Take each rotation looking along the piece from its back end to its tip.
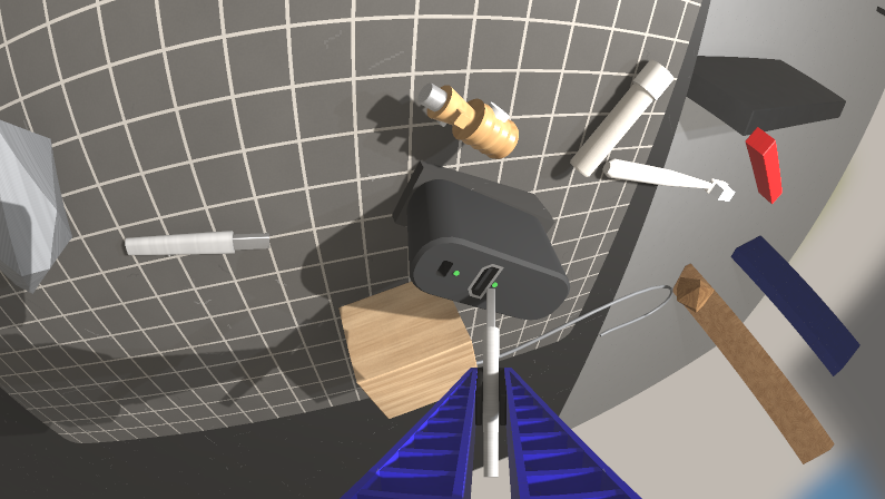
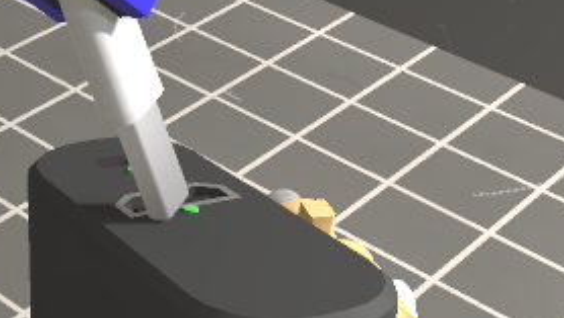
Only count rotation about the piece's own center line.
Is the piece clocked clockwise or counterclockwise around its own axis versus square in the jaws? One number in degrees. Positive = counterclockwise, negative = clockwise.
0
